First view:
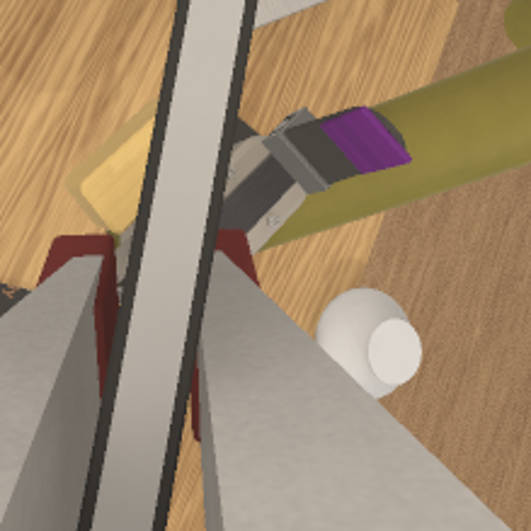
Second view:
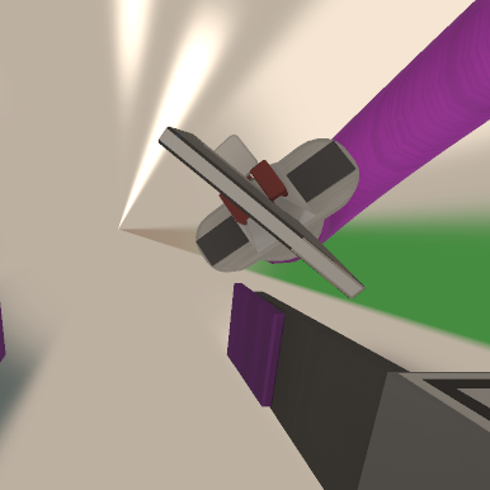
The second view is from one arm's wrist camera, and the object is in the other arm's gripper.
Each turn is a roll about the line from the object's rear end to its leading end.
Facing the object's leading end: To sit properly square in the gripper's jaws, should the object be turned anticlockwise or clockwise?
Clockwise
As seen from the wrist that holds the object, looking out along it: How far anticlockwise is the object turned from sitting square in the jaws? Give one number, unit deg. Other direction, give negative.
-13
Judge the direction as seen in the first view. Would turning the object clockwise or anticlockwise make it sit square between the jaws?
Anticlockwise
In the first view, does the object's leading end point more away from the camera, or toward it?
Away
